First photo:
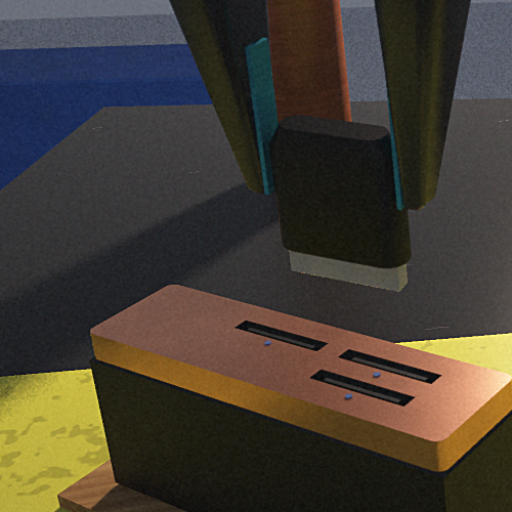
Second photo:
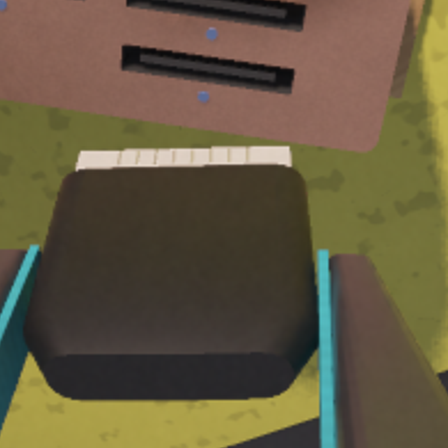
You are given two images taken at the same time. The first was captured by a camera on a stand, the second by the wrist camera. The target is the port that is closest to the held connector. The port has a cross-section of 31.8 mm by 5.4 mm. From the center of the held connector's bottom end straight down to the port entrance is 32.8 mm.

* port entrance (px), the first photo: (361, 387)
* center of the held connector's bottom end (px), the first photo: (348, 277)
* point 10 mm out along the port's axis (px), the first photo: (357, 354)
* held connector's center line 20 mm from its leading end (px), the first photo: (341, 208)
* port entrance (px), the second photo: (207, 69)
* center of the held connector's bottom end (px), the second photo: (185, 160)
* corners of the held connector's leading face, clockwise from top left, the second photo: (80, 150), (289, 144), (289, 170), (84, 176)
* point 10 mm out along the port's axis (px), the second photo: (201, 93)
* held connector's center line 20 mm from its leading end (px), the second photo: (177, 249)
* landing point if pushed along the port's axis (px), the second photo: (206, 70)
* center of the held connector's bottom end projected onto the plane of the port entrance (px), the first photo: (361, 387)
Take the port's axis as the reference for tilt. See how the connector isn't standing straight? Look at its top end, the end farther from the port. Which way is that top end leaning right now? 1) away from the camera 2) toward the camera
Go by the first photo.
2
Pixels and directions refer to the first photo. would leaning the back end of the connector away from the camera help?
yes
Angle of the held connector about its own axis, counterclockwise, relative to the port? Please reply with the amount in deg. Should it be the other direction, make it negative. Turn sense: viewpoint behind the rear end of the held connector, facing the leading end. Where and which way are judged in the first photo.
9
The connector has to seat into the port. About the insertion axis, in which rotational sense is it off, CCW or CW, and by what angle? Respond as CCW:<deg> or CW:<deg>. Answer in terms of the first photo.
CCW:9
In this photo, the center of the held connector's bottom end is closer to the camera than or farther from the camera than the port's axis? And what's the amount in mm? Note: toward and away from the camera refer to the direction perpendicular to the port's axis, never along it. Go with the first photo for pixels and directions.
0.1 mm closer
